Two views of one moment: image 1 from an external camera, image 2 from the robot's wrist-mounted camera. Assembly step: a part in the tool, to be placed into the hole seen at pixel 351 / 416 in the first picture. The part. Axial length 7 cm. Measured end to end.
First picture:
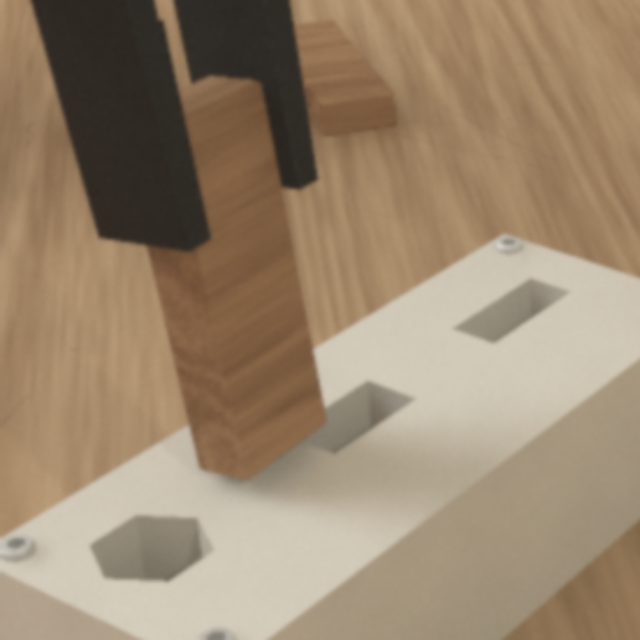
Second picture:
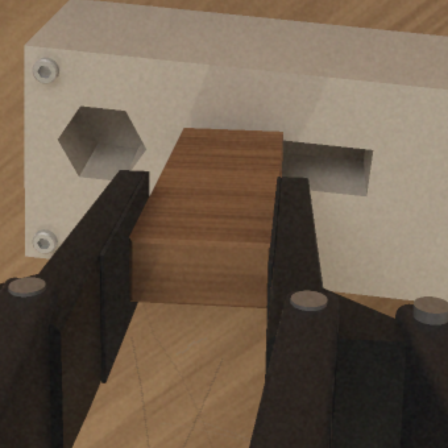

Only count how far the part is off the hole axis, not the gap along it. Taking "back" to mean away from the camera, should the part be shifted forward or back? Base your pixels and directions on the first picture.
back
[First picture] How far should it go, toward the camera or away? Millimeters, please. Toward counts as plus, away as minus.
-13.0 mm
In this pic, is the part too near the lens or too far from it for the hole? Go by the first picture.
Too near
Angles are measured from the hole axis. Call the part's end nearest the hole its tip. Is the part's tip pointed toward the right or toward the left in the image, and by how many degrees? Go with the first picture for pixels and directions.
Toward the right, 6°
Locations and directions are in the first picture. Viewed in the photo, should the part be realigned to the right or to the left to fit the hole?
Right
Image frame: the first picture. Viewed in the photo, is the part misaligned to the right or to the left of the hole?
Left
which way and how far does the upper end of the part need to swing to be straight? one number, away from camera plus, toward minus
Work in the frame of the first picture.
-6°
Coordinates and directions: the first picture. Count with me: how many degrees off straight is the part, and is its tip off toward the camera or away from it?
6 degrees, toward the camera.
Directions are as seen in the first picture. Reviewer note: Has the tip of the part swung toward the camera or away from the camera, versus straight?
The tip has swung 6° toward the camera.
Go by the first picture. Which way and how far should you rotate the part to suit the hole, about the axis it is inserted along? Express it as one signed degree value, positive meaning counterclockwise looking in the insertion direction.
-4°
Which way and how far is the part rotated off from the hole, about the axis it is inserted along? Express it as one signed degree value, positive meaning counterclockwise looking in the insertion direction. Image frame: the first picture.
+4°
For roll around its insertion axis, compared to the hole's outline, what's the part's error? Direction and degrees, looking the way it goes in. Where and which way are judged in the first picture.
Counterclockwise 4°
